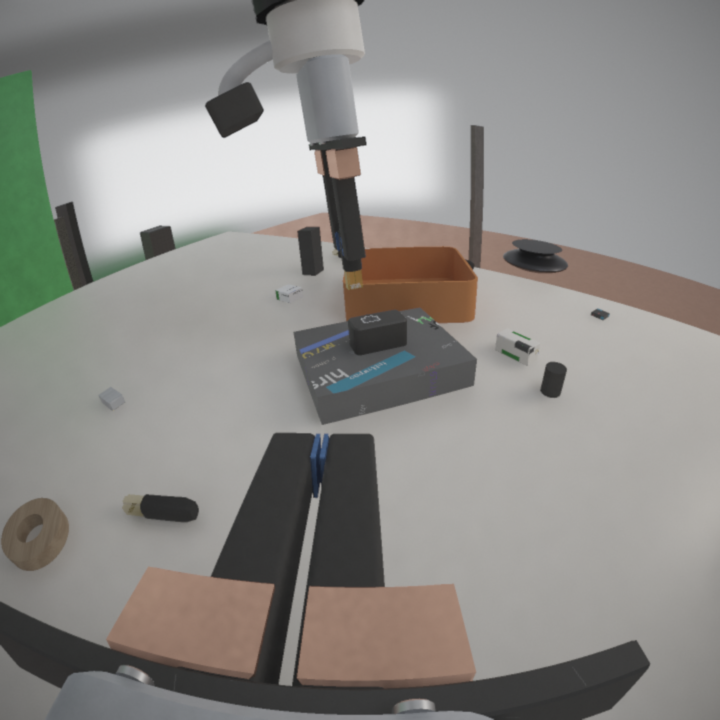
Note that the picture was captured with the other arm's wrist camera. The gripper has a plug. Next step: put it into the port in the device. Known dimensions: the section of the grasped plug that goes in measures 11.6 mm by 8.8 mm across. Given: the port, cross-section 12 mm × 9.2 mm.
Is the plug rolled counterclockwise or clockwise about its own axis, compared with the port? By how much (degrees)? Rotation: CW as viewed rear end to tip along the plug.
Unclear from this view: somewhere between 18° clockwise and 13° counterclockwise. I'd look again from closer, or from another side.

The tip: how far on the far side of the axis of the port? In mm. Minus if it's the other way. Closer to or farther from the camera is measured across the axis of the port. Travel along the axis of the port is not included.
+5

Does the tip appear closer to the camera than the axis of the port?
No

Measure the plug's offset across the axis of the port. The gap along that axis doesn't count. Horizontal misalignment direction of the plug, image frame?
left

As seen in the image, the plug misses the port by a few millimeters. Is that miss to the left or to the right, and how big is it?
To the left, 11 mm
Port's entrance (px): (370, 319)
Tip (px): (354, 287)
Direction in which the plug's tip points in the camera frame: [0.10, 0.85, 0.52]
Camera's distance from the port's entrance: 30.5 cm
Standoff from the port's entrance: 25 mm
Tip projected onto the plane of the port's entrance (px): (356, 317)
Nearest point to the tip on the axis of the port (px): (368, 289)
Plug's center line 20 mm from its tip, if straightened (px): (352, 262)
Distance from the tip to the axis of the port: 12 mm
